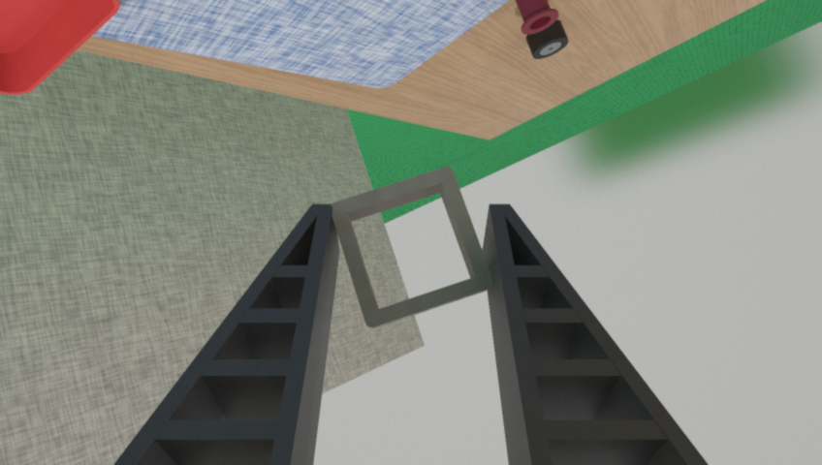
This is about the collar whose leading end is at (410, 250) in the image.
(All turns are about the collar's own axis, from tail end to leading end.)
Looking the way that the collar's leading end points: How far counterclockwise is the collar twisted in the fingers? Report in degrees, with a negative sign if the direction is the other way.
18

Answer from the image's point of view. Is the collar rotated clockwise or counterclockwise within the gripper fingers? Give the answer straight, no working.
Counterclockwise

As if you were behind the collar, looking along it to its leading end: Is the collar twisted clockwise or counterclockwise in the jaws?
Counterclockwise
